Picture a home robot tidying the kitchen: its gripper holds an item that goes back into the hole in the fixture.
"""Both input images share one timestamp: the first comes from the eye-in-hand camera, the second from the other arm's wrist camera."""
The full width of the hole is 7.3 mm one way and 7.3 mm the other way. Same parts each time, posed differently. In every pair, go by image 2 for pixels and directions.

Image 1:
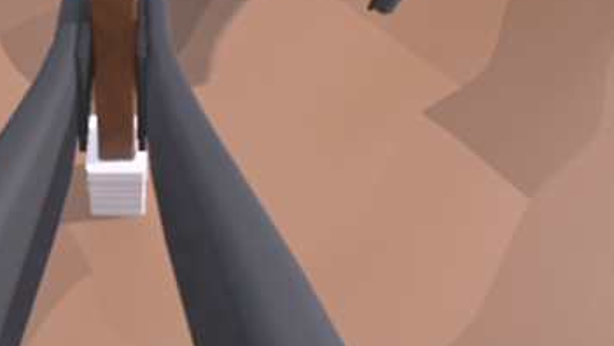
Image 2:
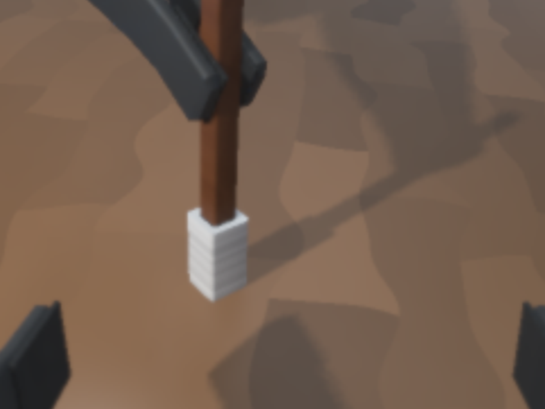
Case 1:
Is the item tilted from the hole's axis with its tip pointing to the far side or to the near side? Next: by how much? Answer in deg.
0.0°

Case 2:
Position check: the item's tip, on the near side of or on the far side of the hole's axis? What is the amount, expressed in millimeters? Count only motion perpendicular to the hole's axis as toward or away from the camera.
0 mm
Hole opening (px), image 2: [217, 216]
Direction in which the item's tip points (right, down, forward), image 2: [-0.08, 0.81, 0.58]
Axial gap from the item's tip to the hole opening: 0 mm

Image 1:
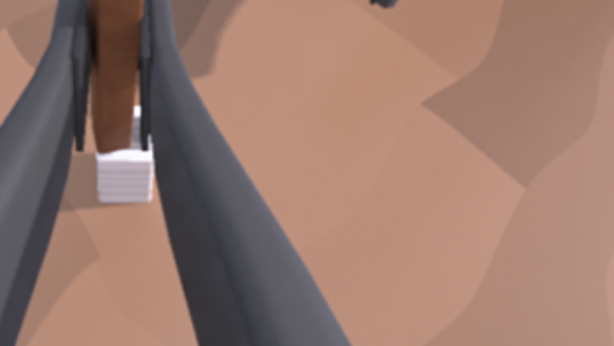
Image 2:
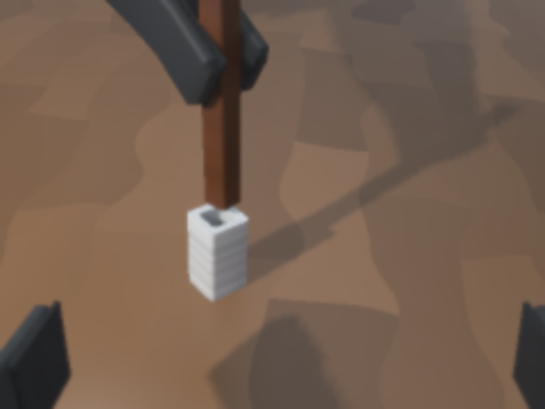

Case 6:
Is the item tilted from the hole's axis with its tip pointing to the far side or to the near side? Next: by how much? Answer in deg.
0.9° to the near side

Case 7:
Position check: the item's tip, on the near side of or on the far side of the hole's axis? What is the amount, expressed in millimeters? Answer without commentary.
3 mm to the far side
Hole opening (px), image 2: [217, 216]
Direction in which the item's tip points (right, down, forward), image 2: [-0.04, 0.82, 0.57]
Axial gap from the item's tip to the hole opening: 2 mm

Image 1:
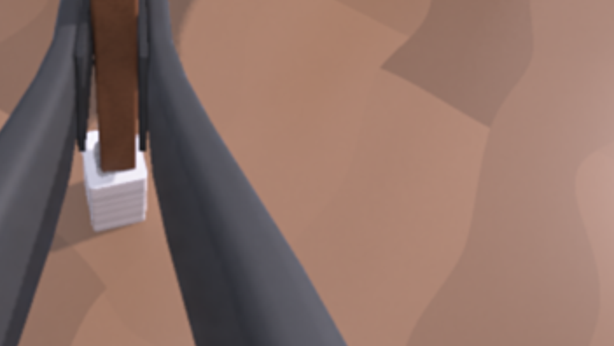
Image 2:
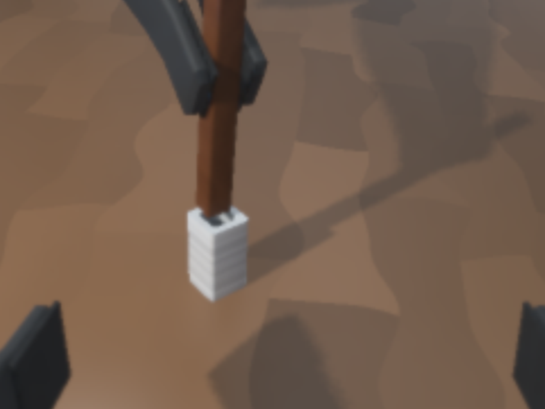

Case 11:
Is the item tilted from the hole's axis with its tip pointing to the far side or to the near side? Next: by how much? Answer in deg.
3.7° to the far side

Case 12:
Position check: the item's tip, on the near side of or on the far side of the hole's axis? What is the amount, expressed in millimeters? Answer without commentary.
1 mm to the far side
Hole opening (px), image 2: [217, 216]
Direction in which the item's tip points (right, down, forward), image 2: [-0.11, 0.77, 0.62]
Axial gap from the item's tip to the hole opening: 2 mm

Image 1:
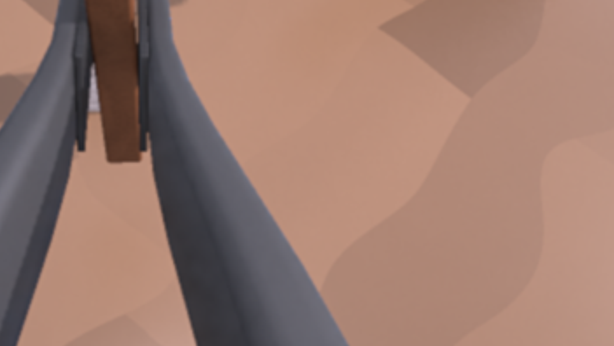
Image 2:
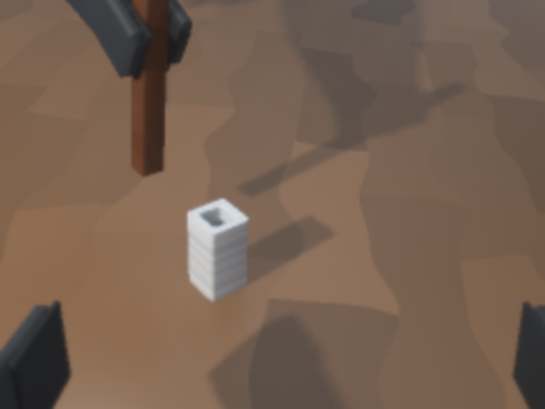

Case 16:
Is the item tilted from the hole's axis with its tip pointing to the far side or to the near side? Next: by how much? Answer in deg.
0.3° to the near side

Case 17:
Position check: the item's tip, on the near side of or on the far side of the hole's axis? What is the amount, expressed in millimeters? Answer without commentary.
19 mm to the far side
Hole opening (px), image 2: [217, 216]
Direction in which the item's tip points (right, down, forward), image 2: [-0.12, 0.82, 0.56]
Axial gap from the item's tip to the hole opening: 3 mm

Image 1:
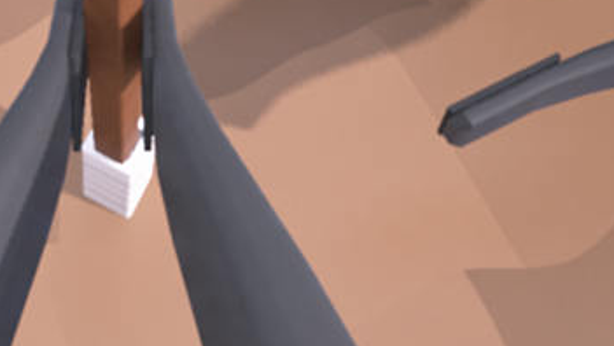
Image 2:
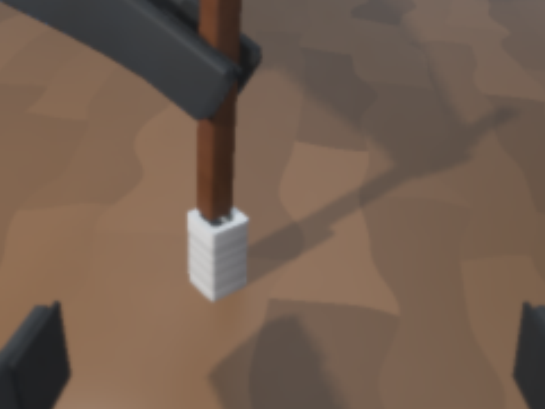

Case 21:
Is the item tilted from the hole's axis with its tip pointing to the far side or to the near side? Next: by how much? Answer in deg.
1.7° to the near side

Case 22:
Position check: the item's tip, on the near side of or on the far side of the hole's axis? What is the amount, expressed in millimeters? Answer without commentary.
1 mm to the far side
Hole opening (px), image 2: [217, 216]
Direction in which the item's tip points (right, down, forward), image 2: [-0.09, 0.83, 0.55]
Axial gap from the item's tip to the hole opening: 1 mm
